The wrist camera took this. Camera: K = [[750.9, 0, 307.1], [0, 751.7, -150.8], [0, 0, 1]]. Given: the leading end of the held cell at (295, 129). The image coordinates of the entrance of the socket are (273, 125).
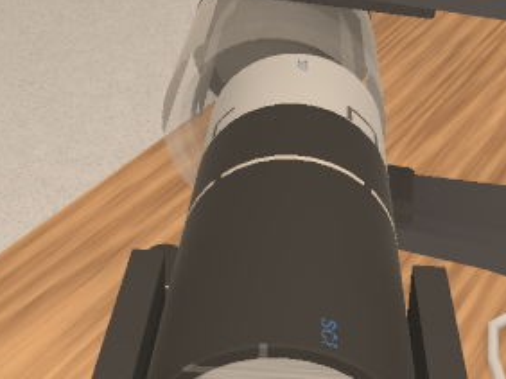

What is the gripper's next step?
Move the held cell 3.4 mm to the left and 1.0 mm further from the camera. Then push it straight in.
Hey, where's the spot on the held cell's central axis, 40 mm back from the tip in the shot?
(282, 366)
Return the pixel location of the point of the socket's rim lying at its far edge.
(268, 198)
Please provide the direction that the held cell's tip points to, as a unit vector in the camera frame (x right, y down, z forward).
[0.02, -0.23, 0.97]
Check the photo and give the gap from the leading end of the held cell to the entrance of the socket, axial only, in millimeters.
2.3 mm
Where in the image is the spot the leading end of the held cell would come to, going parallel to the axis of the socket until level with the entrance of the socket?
(296, 120)
